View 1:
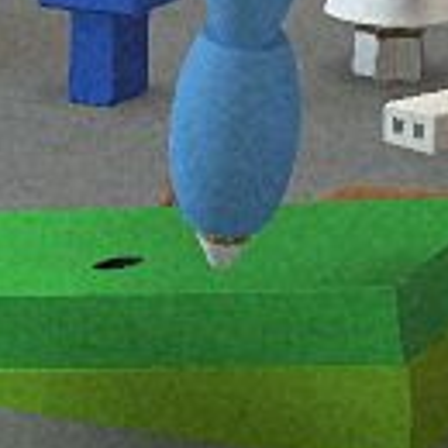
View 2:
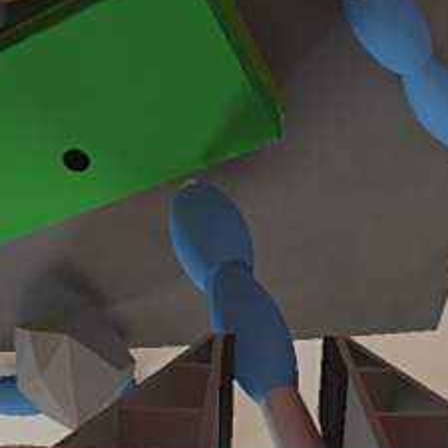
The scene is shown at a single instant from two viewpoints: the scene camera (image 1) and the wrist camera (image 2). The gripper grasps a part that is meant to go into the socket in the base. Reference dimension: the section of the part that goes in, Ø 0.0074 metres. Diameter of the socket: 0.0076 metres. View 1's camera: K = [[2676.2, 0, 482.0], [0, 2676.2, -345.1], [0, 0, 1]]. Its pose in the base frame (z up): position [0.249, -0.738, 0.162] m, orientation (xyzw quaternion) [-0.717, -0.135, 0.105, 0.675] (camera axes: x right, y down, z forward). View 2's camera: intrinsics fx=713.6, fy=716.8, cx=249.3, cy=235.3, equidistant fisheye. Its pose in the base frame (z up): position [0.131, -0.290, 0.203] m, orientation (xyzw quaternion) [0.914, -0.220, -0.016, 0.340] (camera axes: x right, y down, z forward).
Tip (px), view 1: [221, 262]
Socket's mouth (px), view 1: [118, 263]
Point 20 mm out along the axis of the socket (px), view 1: [103, 135]
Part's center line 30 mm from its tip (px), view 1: [241, 73]
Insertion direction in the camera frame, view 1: [0.11, 0.99, 0.02]
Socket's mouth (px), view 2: [76, 160]
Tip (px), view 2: [188, 183]
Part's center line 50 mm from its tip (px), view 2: [247, 324]
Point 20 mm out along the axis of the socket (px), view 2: [60, 209]
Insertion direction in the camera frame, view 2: [0.02, -0.68, 0.73]
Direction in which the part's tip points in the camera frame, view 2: [-0.31, -0.66, 0.69]
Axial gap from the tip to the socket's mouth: 4.1 mm
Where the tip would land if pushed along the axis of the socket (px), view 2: [190, 174]
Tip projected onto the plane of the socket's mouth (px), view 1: [224, 290]
